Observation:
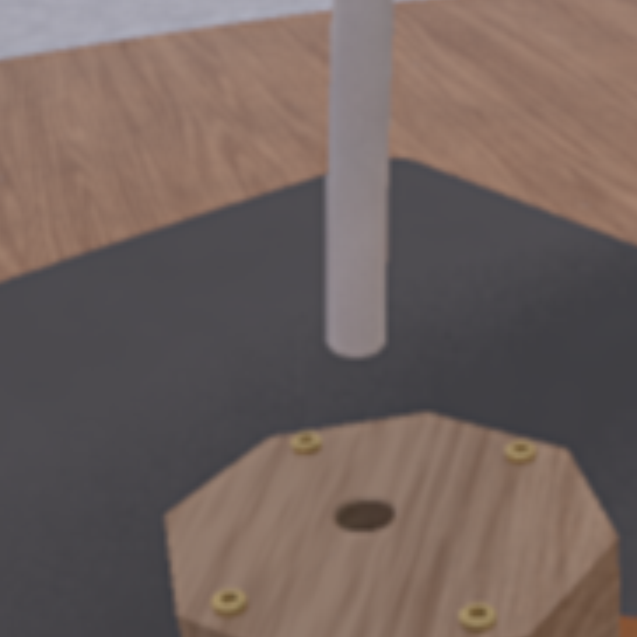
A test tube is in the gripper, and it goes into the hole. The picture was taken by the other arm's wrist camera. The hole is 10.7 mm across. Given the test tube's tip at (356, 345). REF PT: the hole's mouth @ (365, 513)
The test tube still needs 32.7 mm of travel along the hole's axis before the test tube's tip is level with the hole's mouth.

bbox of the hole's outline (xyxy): [335, 497, 395, 530]
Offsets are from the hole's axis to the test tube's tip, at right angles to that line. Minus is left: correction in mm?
-1.2 mm
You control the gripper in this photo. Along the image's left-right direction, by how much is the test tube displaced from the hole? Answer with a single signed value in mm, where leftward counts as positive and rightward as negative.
-1.2 mm
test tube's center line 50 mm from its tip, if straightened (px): (334, 46)
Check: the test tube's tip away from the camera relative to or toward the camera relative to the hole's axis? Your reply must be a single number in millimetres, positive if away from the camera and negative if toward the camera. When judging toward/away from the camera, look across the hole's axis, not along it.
-0.8
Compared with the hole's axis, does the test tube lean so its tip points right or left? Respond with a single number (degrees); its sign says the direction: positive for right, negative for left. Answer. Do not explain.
-5
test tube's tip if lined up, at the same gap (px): (348, 343)
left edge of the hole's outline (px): (334, 516)
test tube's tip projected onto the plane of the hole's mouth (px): (372, 515)
